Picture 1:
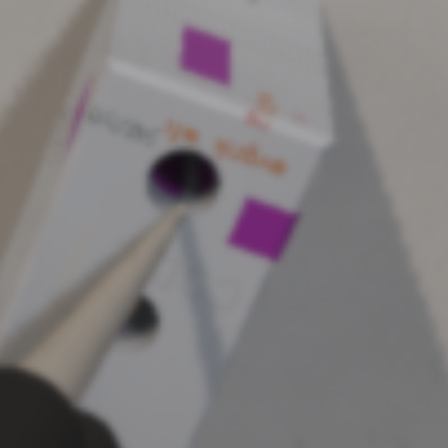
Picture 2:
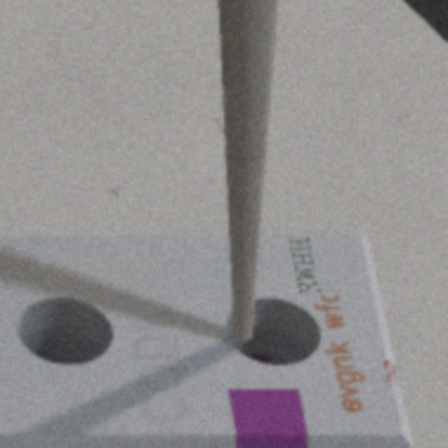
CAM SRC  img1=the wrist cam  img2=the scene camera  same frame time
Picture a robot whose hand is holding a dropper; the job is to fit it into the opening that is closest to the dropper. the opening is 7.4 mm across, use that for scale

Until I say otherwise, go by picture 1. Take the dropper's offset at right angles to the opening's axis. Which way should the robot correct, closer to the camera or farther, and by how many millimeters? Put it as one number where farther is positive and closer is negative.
-3 mm
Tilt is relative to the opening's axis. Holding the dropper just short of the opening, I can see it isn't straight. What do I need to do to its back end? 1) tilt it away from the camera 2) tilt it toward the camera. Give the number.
2
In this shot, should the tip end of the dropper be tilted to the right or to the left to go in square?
It should be tilted to the left.
